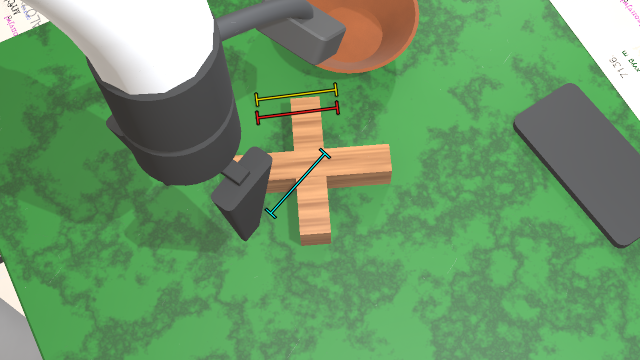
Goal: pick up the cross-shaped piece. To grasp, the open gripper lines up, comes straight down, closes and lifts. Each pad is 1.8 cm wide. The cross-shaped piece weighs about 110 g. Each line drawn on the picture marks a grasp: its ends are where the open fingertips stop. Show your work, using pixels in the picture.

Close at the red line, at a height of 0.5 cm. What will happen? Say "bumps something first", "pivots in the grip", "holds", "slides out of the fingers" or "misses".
Open fingertips: (257, 117) and (337, 107)
Way in: clear.
The fingers overlap it by 2.4 cm from their tips.
Width at the pads: 2.6 cm
Once gripped, the pads press on it head-on.
Weight: about 110 g
Center of mass: (310, 170), 6.2 cm horizontally from the middle of where it's gripped
The pads can hold that.
Answer: holds
